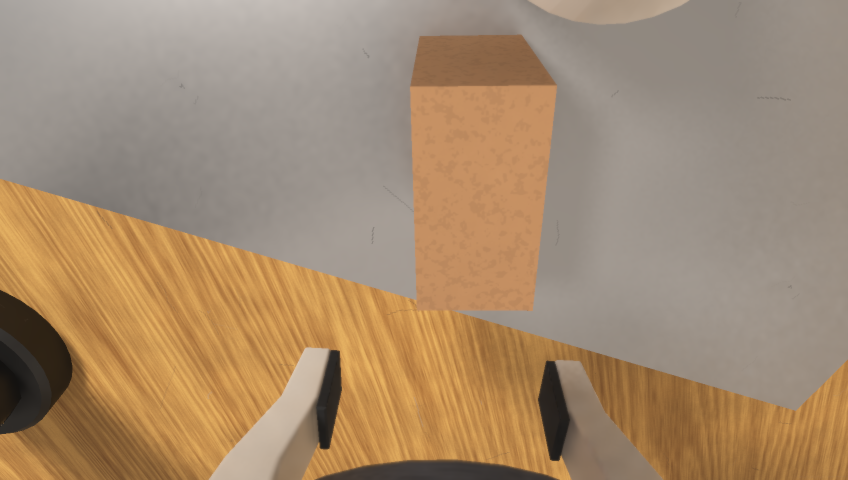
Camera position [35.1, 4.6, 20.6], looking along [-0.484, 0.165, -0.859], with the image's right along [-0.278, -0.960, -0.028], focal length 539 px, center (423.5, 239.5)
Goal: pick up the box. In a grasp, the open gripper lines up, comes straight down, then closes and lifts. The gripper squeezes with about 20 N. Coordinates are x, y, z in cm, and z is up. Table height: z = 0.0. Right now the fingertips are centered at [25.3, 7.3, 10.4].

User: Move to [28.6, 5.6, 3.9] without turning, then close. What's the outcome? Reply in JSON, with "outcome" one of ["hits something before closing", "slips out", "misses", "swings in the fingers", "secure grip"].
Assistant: {"outcome": "secure grip"}
